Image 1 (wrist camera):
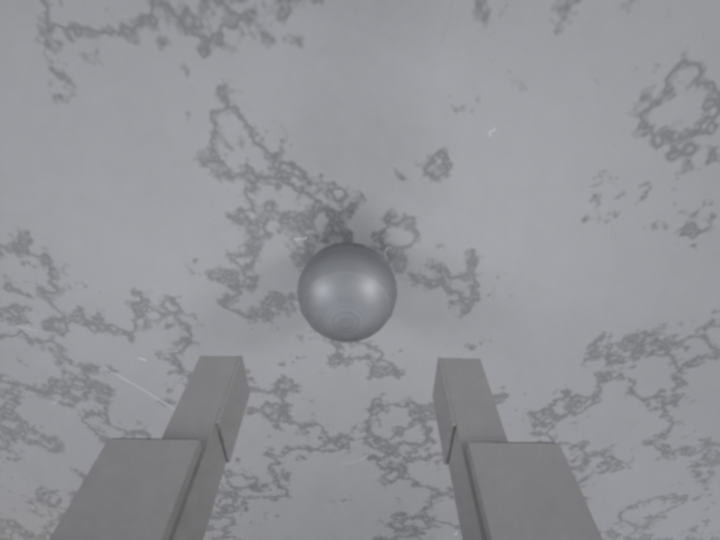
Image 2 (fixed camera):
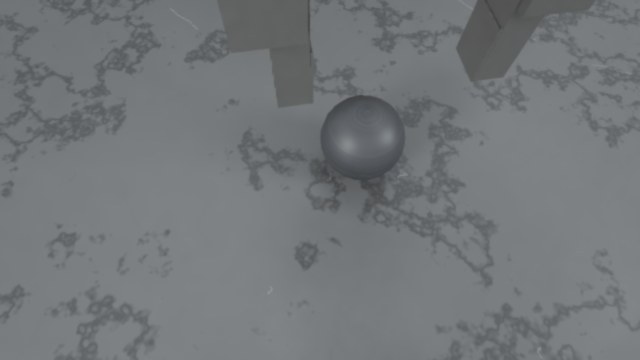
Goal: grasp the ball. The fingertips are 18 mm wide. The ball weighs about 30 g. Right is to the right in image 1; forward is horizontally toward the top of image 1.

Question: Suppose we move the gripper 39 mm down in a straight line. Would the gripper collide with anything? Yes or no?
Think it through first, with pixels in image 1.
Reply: Path of the gripper's tip: [340, 376] to [345, 303]
Height above the table: 85 mm to 46 mm
Nothing is in the way.
Answer: No
